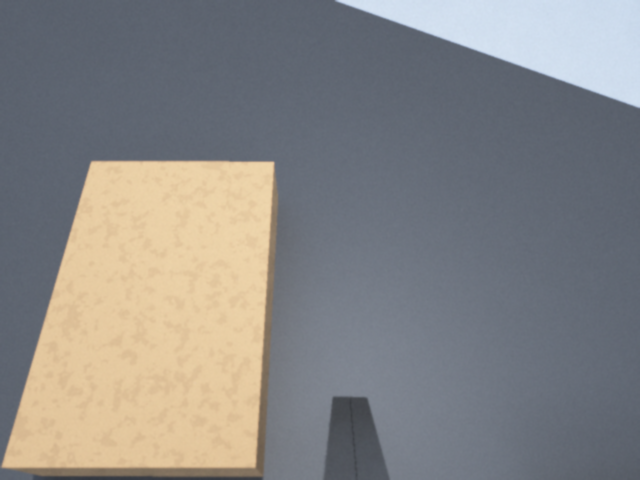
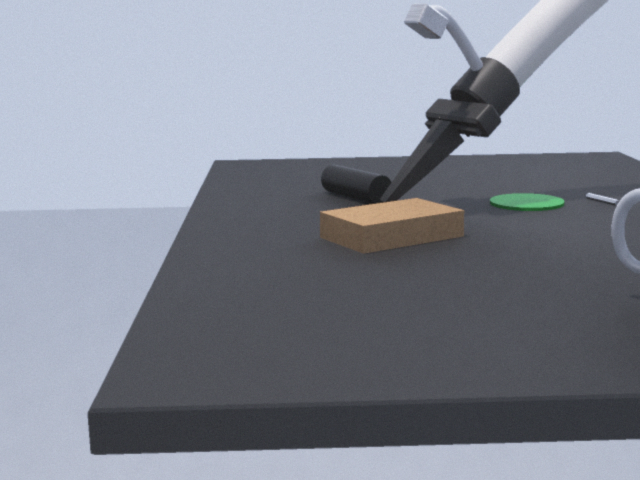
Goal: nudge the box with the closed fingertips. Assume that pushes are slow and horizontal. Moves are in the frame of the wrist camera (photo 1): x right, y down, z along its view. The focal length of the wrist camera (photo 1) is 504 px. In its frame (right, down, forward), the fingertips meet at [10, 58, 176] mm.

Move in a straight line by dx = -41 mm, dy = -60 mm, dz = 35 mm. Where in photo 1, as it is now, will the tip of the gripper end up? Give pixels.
[247, 234]

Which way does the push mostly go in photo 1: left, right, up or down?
up

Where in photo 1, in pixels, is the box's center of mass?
[169, 303]

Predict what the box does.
It slides, and turns counterclockwise by about 10° (seen from above).
